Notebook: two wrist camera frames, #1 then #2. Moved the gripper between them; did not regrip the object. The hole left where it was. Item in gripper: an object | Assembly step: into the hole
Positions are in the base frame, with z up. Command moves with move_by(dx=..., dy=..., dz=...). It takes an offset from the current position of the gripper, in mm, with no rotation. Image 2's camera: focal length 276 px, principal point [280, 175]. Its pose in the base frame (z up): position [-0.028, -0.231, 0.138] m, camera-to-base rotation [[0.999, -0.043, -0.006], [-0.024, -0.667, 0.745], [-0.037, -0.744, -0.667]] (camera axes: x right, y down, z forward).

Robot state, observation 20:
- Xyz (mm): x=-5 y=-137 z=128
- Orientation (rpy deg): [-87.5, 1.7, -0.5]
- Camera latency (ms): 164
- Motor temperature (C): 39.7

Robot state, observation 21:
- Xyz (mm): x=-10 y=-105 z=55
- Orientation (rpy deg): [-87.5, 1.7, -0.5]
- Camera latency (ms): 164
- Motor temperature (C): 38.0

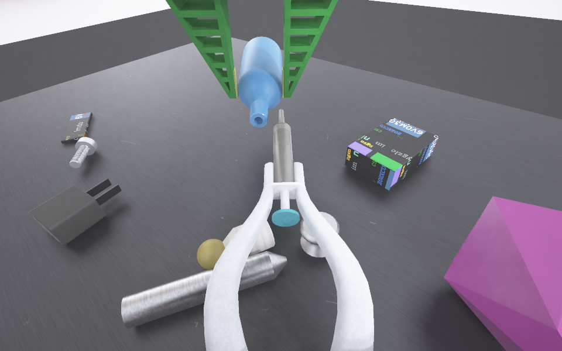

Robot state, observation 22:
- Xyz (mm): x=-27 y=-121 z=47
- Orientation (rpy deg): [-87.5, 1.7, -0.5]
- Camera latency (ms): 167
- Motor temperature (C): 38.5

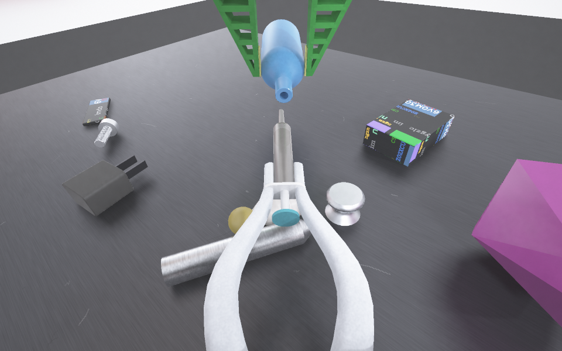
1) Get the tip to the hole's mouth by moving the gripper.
move_by(dx=2, dy=17, dz=2)

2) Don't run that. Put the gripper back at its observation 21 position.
move_by(dx=17, dy=16, dz=8)
